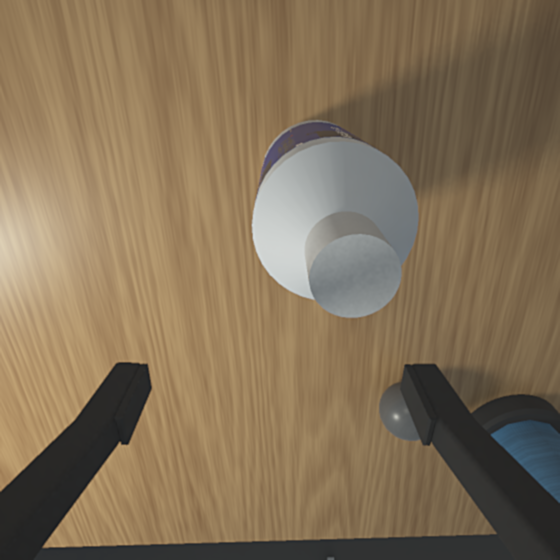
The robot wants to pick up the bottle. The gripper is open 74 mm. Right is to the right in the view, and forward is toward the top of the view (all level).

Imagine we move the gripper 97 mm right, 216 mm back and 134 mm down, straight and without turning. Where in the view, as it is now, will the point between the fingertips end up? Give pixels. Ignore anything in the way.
[393, 476]

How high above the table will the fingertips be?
38 mm

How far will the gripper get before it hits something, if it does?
All the way

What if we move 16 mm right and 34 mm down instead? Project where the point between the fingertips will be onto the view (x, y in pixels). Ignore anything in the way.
[321, 316]

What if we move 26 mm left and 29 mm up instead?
[163, 459]
